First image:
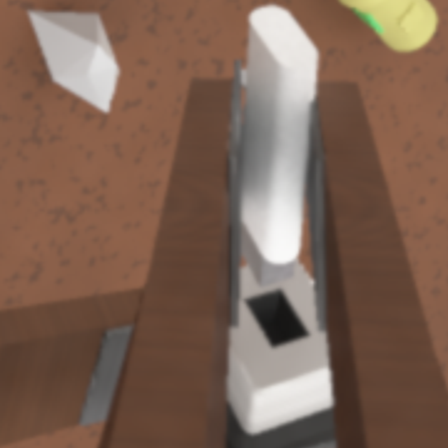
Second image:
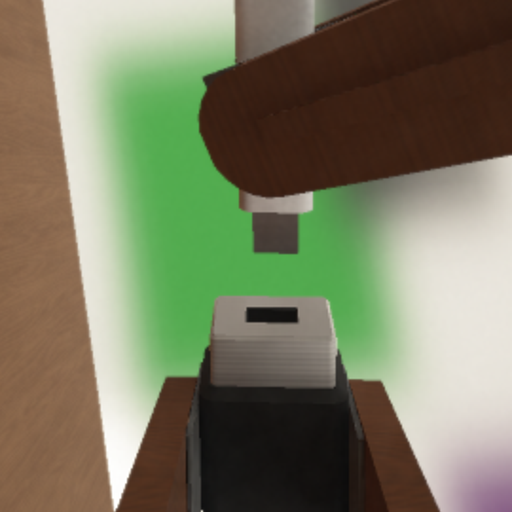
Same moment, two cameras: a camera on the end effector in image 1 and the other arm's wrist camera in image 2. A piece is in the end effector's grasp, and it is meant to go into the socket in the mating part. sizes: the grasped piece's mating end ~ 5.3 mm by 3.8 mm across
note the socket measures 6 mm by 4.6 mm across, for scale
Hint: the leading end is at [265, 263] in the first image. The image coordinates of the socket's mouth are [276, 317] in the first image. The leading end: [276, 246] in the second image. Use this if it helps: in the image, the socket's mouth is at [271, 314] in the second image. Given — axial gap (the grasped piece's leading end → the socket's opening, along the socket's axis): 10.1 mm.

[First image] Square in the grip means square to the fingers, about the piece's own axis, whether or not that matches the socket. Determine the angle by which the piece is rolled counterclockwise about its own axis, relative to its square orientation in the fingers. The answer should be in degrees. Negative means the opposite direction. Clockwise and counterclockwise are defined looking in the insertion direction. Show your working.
Across its leading end, its midline runs from [248, 268] to [281, 257]
Square in the fingers, that would run from [246, 261] to [283, 264]
So it's rolled about 26° counterclockwise
Answer: +26

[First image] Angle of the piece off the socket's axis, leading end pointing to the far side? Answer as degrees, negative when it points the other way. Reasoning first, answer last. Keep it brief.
If it were straight, the piece would be seen about 44° from end-on
It's seen about 39° from end-on
Its back end leans 44 - 39 = 5° to the near side, so its leading end points to the far side
Answer: +5

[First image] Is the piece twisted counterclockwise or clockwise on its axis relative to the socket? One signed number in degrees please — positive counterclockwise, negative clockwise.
-3

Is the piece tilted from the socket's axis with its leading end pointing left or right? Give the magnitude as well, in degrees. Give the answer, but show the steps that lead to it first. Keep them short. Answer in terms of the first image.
Leading end at [265, 263]
30 mm back along its center line: [282, 40]
If it were straight, that would be at [317, 31]
The difference has a component of 31.2 px left
At about 10.79 px/mm, that's 31.2 / 10.79 = 2.9 mm
Its back end leans asin(2.9 / 30) = 6° that way, so its leading end points right
Answer: Right, 6°

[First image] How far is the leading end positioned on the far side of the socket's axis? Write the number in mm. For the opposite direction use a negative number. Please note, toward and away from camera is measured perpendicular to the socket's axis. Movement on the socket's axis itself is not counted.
-2.9

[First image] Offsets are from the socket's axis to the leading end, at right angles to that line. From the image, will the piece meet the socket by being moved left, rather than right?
No

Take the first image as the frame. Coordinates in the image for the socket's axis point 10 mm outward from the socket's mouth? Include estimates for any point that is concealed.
[292, 250]

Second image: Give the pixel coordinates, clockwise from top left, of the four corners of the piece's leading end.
[254, 239], [298, 240], [298, 254], [253, 253]

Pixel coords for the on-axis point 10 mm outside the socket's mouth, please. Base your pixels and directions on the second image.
[271, 237]

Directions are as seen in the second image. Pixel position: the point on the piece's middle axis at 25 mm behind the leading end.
[274, 40]

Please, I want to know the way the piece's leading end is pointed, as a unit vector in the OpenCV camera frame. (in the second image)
[0.04, 0.96, 0.27]

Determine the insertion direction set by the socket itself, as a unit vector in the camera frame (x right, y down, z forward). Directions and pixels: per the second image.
[0.03, 0.99, 0.15]

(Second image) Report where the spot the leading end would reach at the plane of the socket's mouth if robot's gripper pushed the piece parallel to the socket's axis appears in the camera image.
[277, 327]

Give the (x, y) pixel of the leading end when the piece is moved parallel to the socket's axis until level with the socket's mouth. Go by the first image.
[249, 331]

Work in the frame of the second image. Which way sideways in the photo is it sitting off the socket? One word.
right

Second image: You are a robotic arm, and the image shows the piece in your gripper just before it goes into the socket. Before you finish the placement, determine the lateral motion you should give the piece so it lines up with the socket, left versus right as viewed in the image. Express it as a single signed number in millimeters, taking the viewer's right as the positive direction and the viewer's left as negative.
-0.6 mm
